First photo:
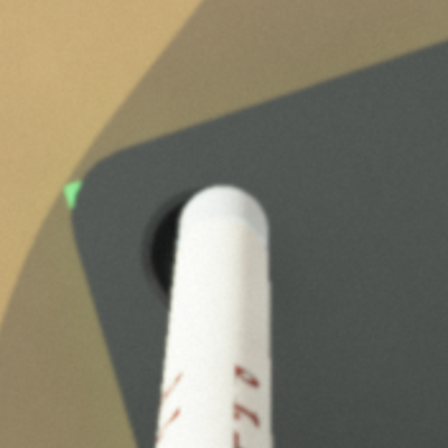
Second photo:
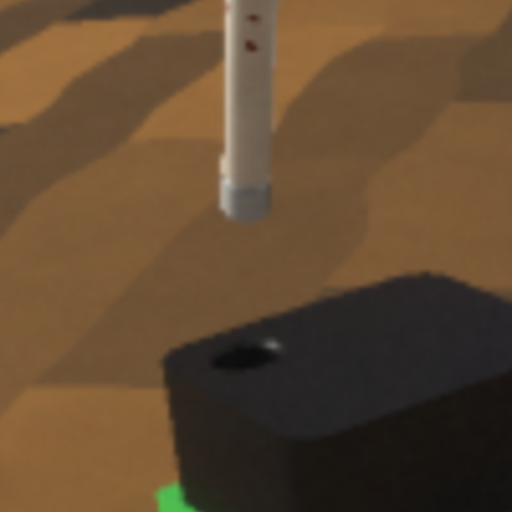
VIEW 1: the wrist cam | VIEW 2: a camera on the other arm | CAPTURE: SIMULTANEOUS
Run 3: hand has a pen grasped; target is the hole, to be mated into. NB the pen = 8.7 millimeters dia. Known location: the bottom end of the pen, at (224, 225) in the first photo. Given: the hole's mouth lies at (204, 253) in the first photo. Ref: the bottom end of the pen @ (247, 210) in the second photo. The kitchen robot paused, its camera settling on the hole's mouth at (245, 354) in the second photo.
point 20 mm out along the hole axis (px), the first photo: (195, 240)
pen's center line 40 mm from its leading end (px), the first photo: (216, 407)
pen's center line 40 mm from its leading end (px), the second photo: (250, 40)
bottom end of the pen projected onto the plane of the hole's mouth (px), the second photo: (262, 349)
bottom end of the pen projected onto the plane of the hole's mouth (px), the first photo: (234, 245)

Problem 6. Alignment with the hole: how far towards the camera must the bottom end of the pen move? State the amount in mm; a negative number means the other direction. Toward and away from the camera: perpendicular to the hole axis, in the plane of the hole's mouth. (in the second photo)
1.5

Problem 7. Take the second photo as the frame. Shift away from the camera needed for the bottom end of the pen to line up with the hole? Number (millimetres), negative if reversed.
-1.5

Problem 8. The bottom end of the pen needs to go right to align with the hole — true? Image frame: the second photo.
no

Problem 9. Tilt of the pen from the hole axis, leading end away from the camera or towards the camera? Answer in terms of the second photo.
away

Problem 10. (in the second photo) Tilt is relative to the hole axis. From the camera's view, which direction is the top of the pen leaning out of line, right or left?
Right

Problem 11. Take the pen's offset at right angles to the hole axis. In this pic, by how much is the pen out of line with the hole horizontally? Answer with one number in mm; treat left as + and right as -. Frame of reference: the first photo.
-3.5 mm

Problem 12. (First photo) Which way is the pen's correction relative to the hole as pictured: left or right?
Left

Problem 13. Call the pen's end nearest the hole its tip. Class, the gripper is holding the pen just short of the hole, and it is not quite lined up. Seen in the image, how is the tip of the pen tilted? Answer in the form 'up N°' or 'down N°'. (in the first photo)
up 26°

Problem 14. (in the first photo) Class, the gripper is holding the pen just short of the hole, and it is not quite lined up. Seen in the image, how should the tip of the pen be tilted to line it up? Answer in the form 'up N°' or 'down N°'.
down 26°
